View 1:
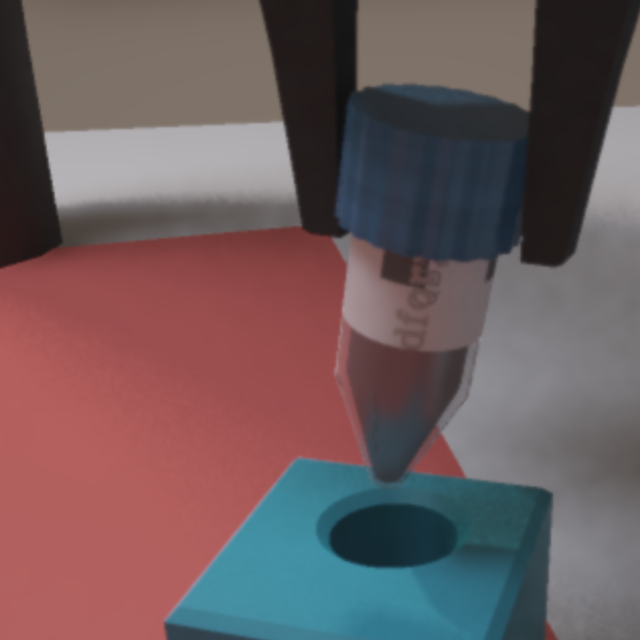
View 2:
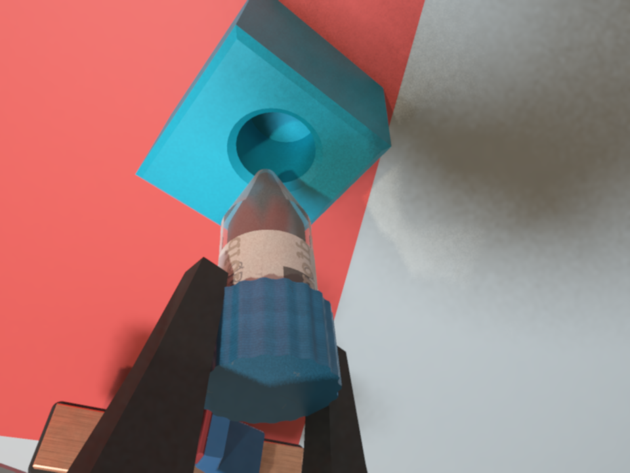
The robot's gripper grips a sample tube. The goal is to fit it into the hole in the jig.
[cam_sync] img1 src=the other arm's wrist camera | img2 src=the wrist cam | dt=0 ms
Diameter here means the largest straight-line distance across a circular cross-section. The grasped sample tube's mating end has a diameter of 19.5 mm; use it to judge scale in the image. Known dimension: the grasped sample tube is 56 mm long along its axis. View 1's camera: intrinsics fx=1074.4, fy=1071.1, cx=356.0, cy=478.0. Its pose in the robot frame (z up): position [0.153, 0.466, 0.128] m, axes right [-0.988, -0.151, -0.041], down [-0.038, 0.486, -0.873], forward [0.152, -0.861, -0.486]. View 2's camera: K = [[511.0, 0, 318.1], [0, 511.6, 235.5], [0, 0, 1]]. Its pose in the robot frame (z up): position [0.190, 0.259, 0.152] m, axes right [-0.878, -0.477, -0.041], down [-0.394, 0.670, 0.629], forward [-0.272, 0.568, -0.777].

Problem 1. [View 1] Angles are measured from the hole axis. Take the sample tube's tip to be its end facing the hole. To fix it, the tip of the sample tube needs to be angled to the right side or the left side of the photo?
It needs to be angled to the right side.

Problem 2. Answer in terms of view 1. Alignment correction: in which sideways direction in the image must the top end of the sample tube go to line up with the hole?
Left

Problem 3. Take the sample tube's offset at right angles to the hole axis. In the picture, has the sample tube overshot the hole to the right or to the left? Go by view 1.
It has overshot to the left.

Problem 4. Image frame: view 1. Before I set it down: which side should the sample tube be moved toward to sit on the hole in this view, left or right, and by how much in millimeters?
Right, 0.8 millimeters

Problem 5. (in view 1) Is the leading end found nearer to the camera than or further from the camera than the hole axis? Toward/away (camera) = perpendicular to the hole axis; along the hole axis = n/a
nearer

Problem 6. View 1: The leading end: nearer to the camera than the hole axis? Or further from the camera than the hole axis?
nearer

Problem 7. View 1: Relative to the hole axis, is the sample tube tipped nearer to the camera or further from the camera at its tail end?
nearer

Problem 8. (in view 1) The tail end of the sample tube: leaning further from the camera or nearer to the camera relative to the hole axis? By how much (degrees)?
5° nearer

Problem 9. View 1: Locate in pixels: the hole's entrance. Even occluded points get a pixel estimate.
(392, 525)

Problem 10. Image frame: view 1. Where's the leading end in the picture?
(386, 480)

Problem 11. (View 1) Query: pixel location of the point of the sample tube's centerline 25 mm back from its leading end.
(410, 332)

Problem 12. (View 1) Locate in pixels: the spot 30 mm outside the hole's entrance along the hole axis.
(387, 348)

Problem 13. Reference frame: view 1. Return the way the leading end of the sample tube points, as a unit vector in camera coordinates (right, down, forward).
[-0.12, 0.82, 0.55]

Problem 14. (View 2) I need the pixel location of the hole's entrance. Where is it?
(275, 153)

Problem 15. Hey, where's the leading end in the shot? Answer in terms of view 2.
(265, 177)

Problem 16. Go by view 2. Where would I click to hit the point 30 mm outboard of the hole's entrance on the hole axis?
(259, 225)

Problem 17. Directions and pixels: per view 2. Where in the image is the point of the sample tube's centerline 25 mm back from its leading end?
(266, 254)

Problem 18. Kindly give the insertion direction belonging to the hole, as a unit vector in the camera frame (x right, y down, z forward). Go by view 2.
[0.04, -0.63, 0.78]

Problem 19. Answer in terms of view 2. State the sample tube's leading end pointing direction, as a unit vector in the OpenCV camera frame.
[-0.08, -0.72, 0.68]

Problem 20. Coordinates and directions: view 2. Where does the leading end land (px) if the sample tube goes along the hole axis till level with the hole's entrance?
(270, 157)

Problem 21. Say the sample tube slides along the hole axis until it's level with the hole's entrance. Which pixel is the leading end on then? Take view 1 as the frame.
(388, 531)
